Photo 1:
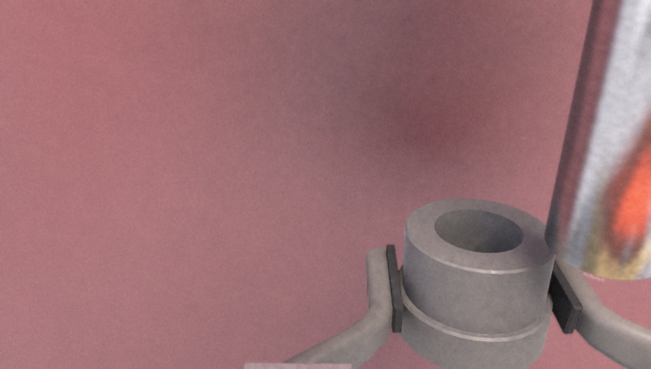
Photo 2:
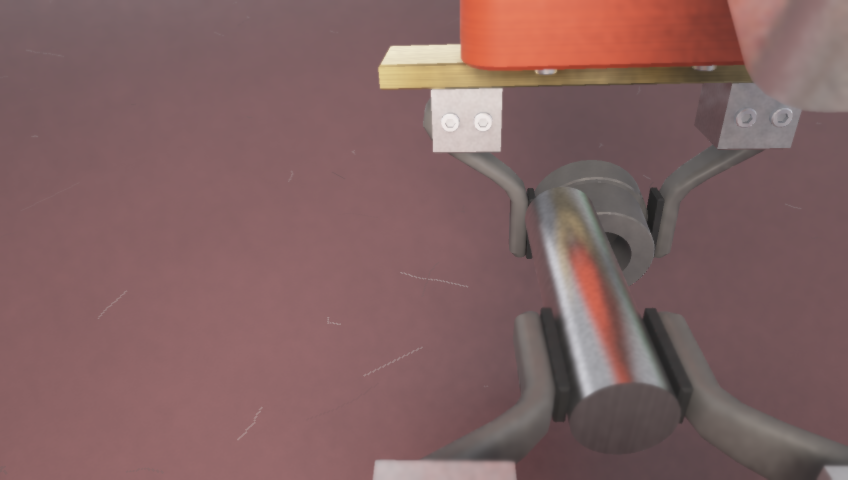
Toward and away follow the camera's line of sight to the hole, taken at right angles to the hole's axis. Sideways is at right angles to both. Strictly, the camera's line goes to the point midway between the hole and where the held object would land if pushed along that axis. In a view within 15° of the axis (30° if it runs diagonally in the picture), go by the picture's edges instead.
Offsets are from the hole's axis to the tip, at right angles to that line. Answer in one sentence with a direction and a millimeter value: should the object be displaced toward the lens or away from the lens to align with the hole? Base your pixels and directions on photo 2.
It should be displaced 22 mm away from the lens.

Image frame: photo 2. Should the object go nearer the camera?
No

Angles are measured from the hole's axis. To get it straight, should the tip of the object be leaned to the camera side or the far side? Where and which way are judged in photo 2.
Lean it 4° to the camera side.

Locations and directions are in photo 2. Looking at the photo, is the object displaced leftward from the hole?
Yes

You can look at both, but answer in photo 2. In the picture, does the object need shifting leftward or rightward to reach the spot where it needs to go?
It needs shifting rightward.

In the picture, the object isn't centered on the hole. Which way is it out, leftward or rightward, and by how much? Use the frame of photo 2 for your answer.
Leftward, 7 mm

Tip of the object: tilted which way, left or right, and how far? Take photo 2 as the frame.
4° to the left

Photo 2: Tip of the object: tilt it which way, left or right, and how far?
4° to the right
